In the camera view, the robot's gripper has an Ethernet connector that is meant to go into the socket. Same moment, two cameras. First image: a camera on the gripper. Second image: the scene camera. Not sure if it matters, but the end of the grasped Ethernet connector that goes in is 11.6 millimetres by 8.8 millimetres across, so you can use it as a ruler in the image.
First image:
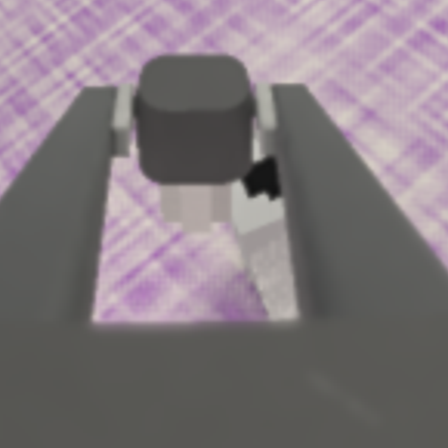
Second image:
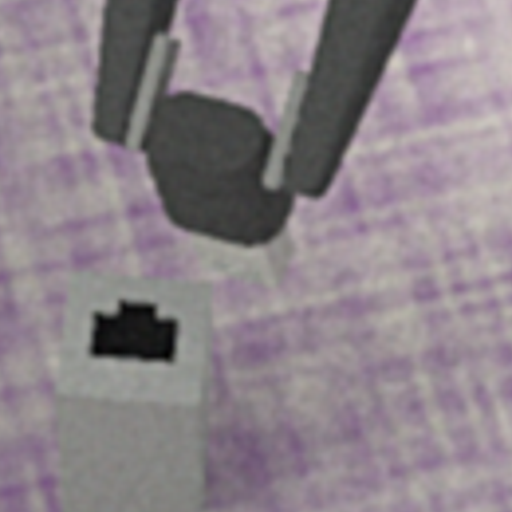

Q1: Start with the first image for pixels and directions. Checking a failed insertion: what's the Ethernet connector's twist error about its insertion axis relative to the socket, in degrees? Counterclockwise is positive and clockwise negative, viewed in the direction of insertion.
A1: -18°
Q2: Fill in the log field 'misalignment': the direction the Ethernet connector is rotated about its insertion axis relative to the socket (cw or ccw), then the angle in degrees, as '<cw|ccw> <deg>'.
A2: cw 18
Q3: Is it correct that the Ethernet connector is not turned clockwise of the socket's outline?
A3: No
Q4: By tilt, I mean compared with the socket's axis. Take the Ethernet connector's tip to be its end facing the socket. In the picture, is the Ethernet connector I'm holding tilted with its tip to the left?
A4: Yes
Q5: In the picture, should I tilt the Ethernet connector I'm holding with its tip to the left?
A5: No
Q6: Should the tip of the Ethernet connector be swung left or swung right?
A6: It should be swung right.
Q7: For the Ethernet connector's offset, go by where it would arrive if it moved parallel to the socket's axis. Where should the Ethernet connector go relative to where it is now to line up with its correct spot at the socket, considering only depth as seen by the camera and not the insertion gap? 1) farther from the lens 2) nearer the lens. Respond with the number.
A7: 1
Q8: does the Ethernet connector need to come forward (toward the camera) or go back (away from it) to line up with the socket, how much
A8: back, 9 mm
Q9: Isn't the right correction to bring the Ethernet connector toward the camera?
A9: No
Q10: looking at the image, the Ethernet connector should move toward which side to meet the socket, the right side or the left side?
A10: the right side
